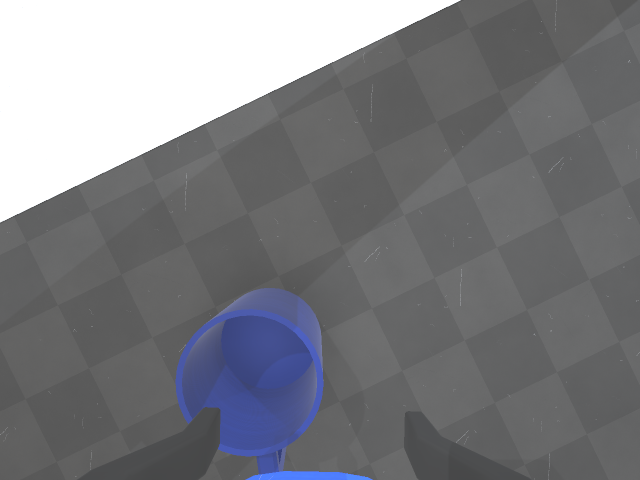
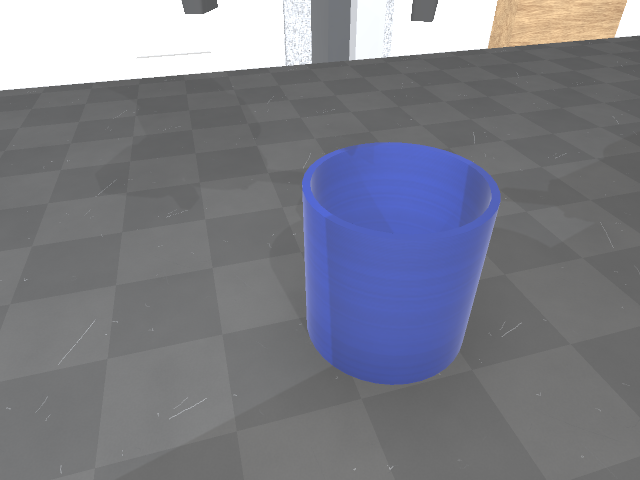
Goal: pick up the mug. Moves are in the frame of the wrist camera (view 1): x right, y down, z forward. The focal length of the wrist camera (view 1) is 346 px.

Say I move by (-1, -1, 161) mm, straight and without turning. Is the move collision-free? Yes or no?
No

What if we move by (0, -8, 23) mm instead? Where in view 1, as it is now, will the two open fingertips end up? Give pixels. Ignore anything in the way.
(236, 379) and (392, 383)

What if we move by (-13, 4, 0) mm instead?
(184, 438) and (368, 441)

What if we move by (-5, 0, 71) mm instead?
(246, 359) and (364, 362)

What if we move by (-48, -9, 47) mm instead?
(150, 358) and (284, 361)
